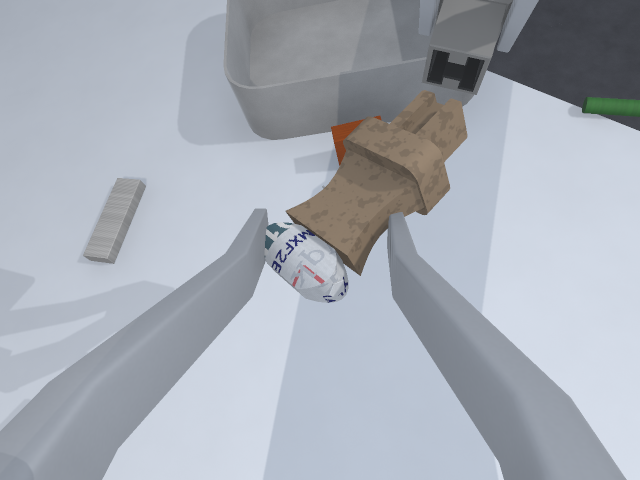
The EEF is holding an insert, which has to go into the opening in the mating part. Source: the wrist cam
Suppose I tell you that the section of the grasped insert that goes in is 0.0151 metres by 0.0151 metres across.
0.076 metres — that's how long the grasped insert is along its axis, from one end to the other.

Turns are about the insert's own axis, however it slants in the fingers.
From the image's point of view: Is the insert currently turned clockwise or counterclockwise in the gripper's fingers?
counterclockwise

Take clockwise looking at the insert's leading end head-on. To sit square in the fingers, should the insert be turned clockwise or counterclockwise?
counterclockwise

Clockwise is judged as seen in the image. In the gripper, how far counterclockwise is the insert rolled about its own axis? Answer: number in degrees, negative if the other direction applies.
+24.0
